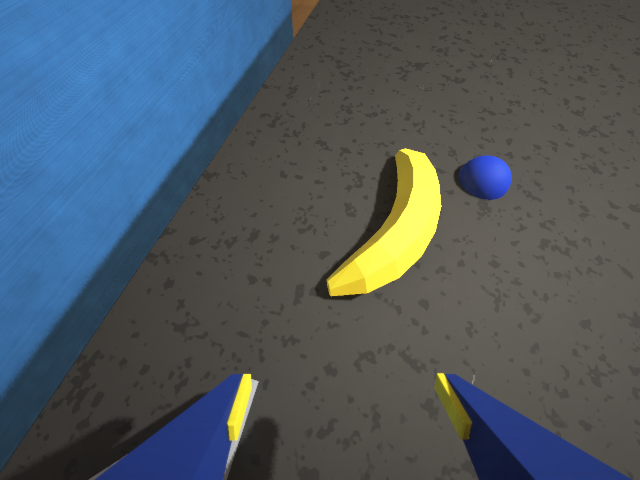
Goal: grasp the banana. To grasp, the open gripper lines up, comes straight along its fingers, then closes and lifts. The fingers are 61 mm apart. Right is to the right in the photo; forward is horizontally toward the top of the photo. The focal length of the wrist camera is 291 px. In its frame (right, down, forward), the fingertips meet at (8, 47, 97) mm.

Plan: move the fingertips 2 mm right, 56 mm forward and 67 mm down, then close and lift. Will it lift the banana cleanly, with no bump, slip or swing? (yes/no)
no

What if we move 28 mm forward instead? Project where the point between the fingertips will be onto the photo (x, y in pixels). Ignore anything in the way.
(340, 299)

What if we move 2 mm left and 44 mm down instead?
(330, 386)

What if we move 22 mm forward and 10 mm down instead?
(339, 321)
